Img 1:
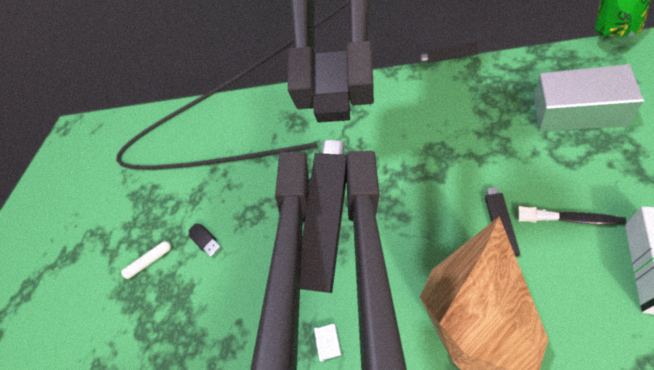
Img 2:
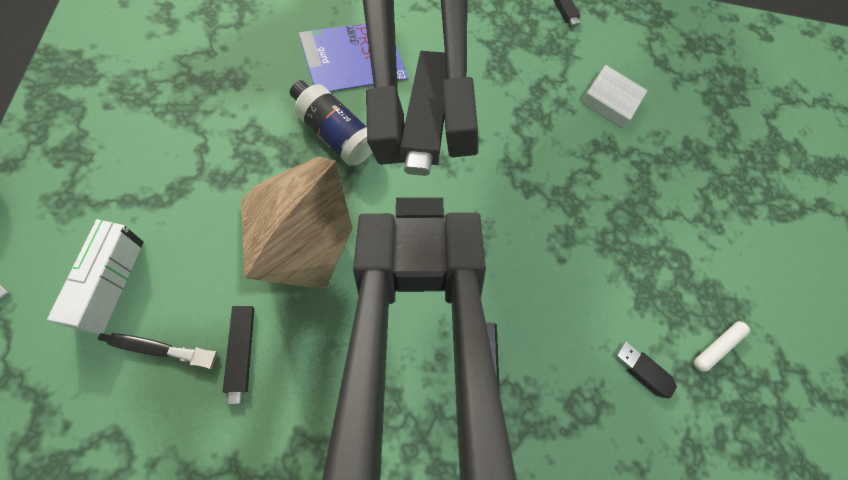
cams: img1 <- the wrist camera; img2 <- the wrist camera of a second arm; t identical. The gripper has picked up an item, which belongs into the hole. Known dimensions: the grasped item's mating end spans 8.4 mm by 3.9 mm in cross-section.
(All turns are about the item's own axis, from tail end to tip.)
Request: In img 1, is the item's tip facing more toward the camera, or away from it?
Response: away
